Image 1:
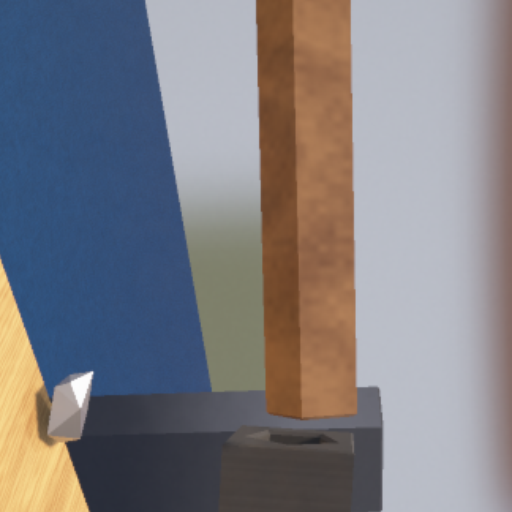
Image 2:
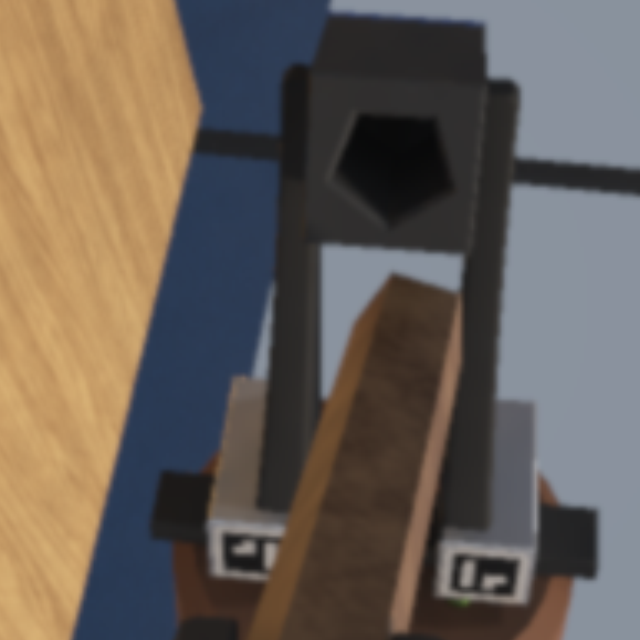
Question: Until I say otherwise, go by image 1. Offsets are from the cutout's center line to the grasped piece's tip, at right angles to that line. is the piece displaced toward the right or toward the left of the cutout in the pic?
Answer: toward the right
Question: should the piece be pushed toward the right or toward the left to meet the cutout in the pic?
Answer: toward the left
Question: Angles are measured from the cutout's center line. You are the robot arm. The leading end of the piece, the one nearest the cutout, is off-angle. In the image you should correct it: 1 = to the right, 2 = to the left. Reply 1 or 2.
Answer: 2
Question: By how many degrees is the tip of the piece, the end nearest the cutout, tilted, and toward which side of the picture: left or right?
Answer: 5° to the right
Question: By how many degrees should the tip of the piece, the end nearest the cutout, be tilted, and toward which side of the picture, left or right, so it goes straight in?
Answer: 5° to the left
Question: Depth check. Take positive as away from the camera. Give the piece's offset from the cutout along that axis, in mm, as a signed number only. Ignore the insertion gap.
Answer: -19.9
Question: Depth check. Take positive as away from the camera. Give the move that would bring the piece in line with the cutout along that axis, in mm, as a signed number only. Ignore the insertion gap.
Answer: +19.9
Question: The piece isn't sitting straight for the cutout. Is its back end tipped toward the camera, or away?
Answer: Toward
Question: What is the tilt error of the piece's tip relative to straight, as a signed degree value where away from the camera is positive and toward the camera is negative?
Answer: +2°
